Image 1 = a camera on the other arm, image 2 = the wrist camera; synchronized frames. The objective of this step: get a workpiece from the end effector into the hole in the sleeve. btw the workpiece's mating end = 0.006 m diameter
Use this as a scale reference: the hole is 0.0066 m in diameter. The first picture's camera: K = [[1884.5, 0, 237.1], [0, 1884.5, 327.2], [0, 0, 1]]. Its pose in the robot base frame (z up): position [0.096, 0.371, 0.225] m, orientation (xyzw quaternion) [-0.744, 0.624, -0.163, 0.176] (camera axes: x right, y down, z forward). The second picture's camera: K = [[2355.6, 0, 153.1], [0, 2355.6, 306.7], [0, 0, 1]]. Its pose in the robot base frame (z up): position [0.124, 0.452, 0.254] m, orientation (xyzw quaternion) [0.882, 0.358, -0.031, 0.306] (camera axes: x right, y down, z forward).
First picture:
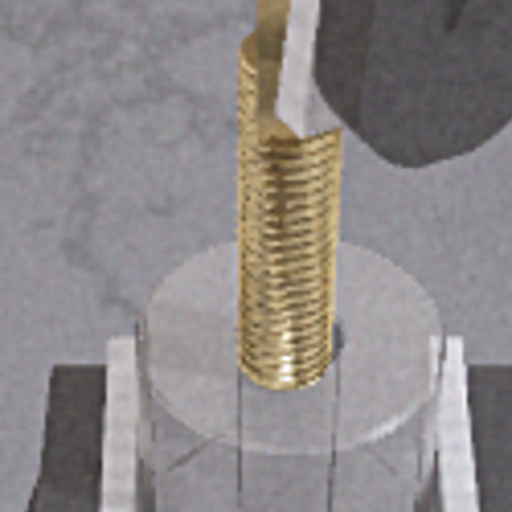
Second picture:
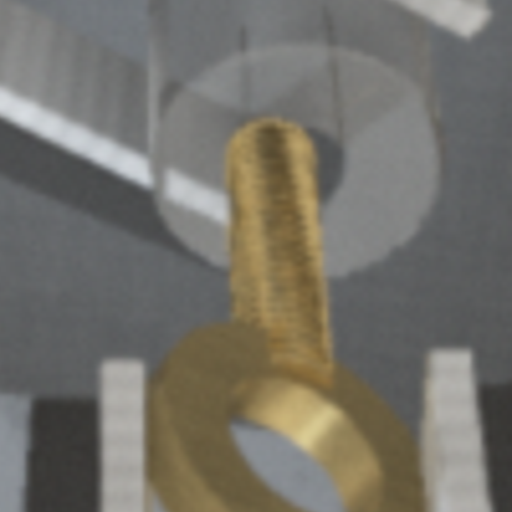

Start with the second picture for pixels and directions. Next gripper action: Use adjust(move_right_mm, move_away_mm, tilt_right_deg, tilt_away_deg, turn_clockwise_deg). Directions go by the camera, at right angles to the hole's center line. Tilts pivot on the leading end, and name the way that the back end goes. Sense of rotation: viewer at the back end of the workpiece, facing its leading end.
adjust(1.8, 1.7, 0, 0, 0)
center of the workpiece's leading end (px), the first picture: [283, 359]
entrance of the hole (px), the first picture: [290, 333]
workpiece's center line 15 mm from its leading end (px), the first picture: [288, 175]
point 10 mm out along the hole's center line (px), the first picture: [293, 215]
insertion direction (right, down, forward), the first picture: [0.00, 0.71, 0.70]
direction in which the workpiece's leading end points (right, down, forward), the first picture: [0.00, 0.71, 0.70]
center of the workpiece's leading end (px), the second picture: [269, 152]
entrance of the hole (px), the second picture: [297, 170]
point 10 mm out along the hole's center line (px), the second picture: [304, 265]
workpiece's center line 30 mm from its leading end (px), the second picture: [289, 468]
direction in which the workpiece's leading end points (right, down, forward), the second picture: [0.00, -0.65, 0.76]
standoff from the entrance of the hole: 0.1 mm
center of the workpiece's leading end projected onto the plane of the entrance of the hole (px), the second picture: [269, 151]
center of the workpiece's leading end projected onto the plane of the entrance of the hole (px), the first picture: [283, 361]
